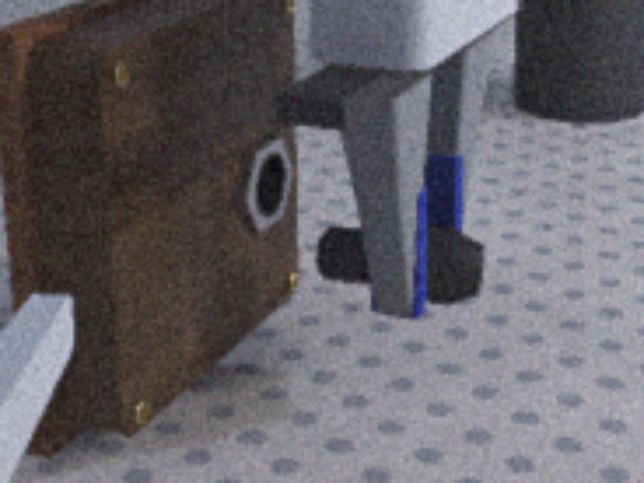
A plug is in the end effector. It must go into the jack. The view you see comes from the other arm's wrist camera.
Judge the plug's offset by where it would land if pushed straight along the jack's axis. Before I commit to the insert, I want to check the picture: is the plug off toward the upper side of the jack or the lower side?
It's off toward the lower side in the picture.
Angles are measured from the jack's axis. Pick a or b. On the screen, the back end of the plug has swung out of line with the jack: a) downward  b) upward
b
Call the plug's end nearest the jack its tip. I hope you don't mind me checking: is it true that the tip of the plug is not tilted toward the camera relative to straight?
No
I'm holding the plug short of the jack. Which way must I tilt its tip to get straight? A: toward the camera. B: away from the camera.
B
